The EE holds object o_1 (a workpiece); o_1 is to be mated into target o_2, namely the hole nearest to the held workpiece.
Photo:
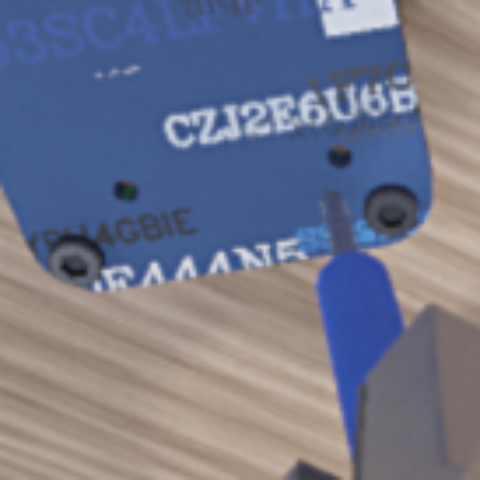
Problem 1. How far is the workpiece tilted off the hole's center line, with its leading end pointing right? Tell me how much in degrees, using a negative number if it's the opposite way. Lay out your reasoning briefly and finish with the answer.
Leading end at [329, 188]
30 mm back along its center line: [361, 314]
If it were straight, that would be at [311, 346]
The difference has a component of 45.7 px right
At about 10.38 px/mm, that's 45.7 / 10.38 = 4.4 mm
Its rear end leans asin(4.4 / 30) = 8° that way, so its leading end points left
Answer: -8

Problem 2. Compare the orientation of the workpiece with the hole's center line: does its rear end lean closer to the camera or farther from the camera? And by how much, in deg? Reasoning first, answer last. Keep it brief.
Leading end at [329, 188]
30 mm back along its center line: [361, 314]
If it were straight, that would be at [311, 346]
The difference has a component of 33.1 px closer to the camera
At about 8.29 px/mm, that's 33.1 / 8.29 = 4.0 mm
Its rear end leans asin(4.0 / 30) = 8° that way, so its leading end points farther from the camera
Answer: Closer, 8 degrees
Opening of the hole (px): [339, 156]
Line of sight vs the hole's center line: 30 degrees
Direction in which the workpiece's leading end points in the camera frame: [-0.20, -0.51, 0.84]
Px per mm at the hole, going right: 8.5
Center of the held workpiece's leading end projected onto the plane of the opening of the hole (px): [332, 156]
